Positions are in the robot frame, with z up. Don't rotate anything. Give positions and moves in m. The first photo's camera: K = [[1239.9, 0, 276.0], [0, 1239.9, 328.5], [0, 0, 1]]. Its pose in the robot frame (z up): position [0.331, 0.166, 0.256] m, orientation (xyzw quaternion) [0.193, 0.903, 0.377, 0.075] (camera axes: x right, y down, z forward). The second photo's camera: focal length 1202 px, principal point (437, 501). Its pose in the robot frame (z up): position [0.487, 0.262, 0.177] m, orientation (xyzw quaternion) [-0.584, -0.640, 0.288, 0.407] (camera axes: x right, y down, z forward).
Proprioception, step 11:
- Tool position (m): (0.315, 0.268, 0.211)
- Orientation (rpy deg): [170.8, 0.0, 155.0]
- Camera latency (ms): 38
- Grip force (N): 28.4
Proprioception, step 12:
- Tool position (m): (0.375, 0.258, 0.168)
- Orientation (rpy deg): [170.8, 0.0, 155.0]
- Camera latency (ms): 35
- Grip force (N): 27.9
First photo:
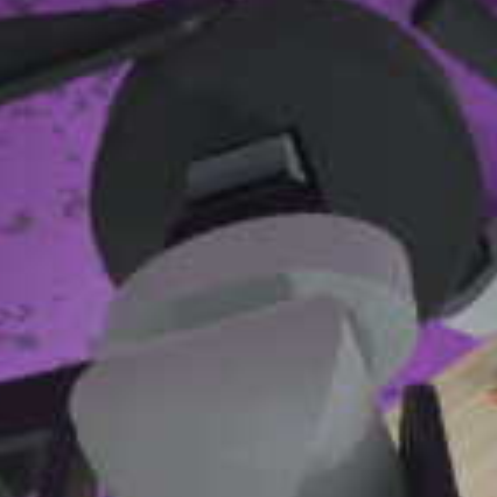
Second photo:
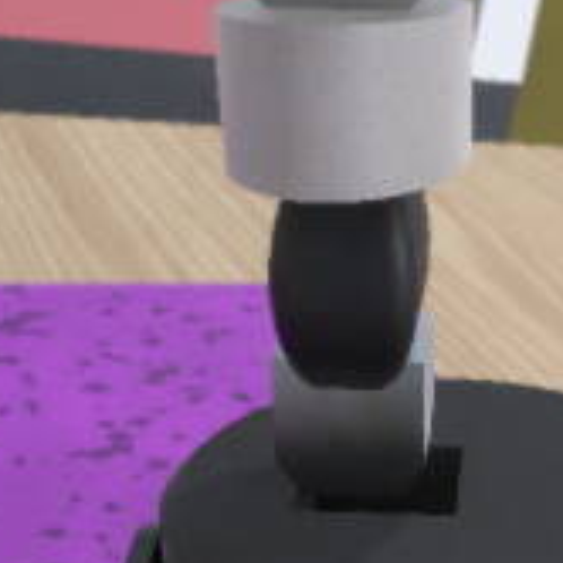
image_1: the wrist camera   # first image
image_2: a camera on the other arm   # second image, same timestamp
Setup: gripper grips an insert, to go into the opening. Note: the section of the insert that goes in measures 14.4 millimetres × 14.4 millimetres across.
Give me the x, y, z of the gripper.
(0.375, 0.258, 0.168)
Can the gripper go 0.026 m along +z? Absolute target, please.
(0.375, 0.258, 0.194)
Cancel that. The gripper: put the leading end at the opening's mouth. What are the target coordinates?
(0.375, 0.260, 0.168)
